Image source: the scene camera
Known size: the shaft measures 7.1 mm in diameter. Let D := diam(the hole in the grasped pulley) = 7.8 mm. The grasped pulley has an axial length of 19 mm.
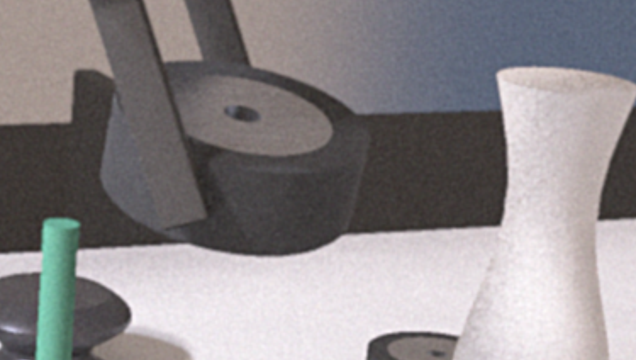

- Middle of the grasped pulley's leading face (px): (224, 195)
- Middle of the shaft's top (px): (61, 223)
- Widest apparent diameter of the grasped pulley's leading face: 253 px
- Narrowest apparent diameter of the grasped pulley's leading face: 110 px
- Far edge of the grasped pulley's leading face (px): (226, 143)
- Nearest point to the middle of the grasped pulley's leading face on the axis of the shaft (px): (63, 195)
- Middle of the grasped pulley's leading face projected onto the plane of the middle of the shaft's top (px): (222, 223)
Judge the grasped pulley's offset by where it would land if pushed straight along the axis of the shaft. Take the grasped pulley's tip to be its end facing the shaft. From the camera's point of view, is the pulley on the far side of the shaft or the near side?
The far side
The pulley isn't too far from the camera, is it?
Yes, it is.
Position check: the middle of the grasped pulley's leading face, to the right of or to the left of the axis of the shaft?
Right
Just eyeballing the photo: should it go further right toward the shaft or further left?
It should go further left.
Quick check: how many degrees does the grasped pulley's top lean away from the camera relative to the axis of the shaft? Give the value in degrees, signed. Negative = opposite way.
-12
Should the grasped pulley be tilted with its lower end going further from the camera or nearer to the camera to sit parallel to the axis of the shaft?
Nearer
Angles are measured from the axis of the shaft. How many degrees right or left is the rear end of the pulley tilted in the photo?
6° right.
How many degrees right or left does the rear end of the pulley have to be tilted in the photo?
6° left.
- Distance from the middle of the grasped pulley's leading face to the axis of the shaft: 33.5 mm
